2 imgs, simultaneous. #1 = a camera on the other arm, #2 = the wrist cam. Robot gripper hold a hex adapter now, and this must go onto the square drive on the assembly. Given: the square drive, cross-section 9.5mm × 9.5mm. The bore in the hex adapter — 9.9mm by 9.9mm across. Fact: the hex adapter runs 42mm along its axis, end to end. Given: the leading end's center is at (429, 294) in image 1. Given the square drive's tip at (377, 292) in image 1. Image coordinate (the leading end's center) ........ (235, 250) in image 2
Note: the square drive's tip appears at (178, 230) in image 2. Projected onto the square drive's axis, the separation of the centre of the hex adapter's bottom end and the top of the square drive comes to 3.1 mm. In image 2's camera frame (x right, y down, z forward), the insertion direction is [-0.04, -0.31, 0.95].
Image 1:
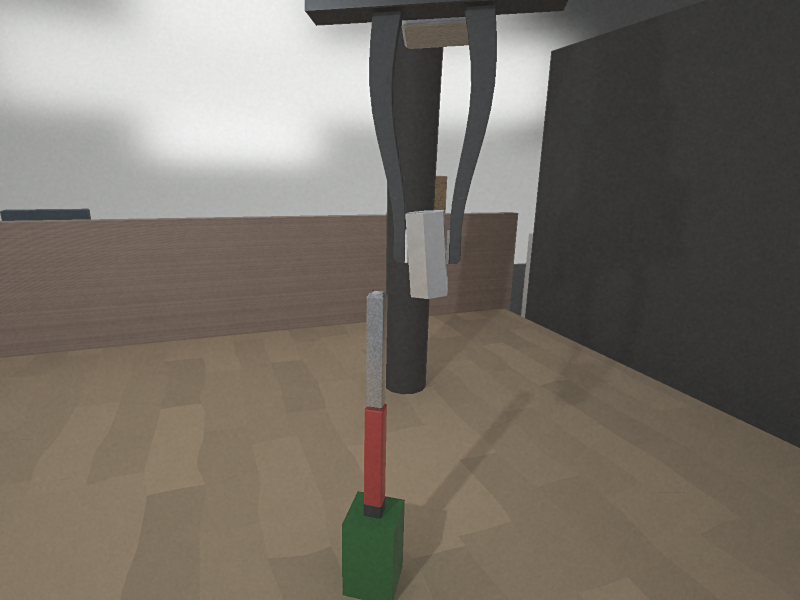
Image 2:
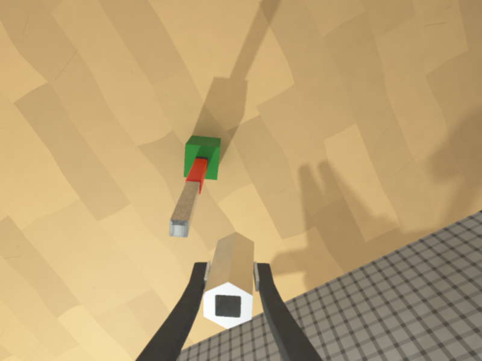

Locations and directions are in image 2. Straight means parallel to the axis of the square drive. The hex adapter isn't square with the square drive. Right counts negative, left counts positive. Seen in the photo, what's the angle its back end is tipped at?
5.6°
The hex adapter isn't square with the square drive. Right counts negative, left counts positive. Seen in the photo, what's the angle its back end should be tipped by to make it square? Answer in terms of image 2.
-5.6°
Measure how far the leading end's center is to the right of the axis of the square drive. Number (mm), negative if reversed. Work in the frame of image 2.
29.9
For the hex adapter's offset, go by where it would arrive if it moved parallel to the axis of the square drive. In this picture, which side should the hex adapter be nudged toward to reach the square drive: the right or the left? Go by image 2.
It should be nudged toward the left.
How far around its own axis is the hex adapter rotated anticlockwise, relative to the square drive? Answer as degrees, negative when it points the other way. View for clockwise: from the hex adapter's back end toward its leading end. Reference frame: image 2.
4.5
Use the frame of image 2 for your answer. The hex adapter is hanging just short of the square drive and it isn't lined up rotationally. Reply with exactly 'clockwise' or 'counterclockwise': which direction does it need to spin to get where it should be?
clockwise
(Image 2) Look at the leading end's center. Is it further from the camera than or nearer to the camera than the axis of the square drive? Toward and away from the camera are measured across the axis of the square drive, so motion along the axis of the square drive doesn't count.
Further
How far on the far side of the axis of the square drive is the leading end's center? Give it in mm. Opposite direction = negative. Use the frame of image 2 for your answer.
5.5
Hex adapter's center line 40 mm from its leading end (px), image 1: (425, 215)
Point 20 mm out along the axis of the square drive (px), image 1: (377, 256)
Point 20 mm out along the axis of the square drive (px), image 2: (171, 251)
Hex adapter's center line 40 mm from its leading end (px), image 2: (228, 303)
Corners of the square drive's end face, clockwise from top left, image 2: (170, 222), (186, 223), (185, 237), (170, 236)
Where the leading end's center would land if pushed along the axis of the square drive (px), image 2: (235, 247)
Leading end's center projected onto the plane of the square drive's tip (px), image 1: (429, 300)
